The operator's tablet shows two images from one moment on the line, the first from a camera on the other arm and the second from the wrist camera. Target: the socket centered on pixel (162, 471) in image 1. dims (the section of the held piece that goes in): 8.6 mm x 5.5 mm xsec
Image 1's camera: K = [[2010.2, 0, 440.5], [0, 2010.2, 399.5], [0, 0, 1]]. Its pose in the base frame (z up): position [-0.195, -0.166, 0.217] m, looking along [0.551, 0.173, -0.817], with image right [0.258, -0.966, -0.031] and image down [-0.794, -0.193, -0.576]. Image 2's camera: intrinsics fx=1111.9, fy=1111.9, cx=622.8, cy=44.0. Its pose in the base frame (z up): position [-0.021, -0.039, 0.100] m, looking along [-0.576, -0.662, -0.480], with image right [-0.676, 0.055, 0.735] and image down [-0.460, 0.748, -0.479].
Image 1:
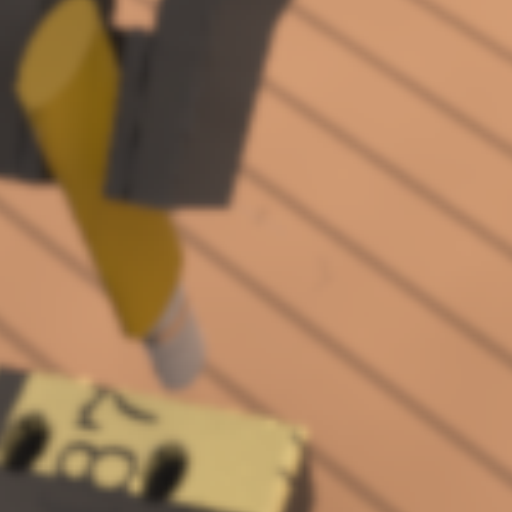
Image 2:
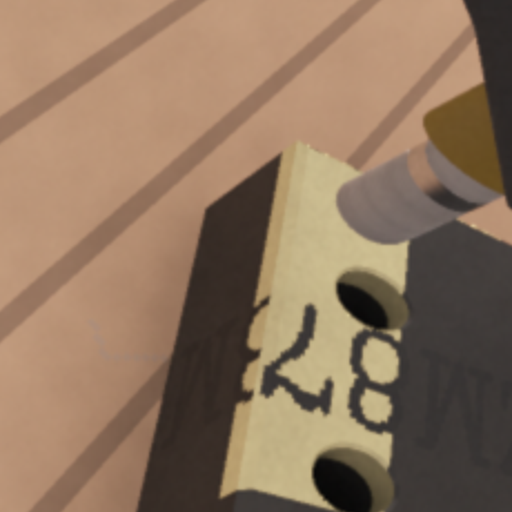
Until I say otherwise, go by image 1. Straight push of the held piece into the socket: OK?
No. Swing the held piece's rear end 5° right, pivoting on its tip. Shift the held piece 5.3 mm left and 6.9 mm closer to the camera. Then slide it straight in.
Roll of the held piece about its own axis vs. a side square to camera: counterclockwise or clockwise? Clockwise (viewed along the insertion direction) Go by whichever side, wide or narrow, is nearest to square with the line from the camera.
Clockwise
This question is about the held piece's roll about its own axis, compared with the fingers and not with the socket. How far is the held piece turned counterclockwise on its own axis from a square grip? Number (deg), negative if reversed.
1
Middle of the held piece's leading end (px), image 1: (182, 363)
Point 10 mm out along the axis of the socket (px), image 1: (150, 423)
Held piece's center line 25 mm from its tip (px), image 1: (129, 230)
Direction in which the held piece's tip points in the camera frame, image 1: [0.12, 0.55, 0.82]
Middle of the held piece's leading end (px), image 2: (372, 214)
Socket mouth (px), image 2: (374, 299)
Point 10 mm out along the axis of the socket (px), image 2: (442, 260)
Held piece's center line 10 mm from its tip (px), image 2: (449, 176)
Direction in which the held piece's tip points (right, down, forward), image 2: [-0.77, 0.40, 0.51]
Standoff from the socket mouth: 10.5 mm
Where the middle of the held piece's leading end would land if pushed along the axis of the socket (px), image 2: (302, 259)
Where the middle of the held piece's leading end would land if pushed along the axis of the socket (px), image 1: (194, 415)
